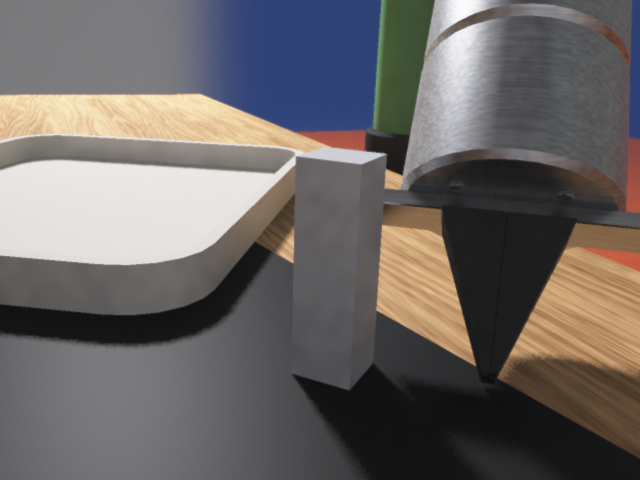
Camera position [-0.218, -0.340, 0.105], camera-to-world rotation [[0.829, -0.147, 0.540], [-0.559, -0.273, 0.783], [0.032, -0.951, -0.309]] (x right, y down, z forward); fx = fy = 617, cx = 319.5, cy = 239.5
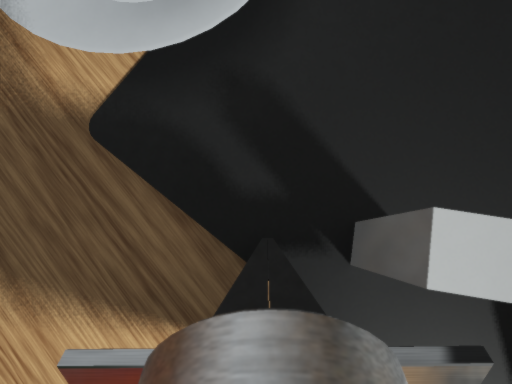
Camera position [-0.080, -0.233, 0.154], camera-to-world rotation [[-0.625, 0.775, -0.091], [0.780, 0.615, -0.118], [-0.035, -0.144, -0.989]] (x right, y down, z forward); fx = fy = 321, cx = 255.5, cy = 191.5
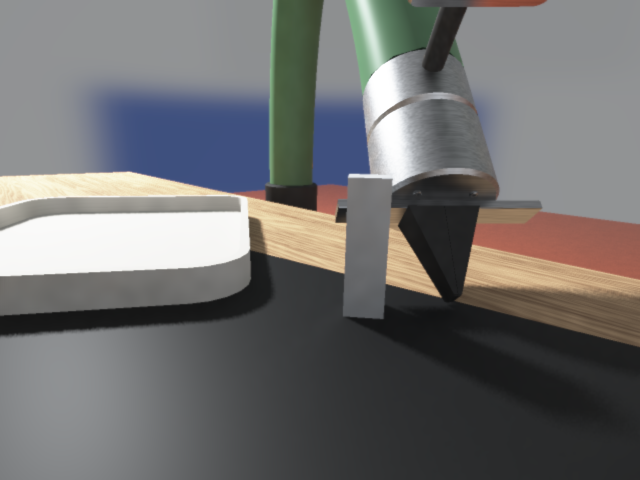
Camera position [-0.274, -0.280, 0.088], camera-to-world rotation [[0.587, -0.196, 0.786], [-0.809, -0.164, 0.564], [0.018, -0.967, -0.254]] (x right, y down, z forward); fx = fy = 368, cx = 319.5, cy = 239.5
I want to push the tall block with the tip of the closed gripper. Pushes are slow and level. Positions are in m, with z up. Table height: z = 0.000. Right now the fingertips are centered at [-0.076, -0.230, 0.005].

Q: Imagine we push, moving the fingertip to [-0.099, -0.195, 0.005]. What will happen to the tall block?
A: It slides, and turns counterclockwise by about 30° (seen from above).
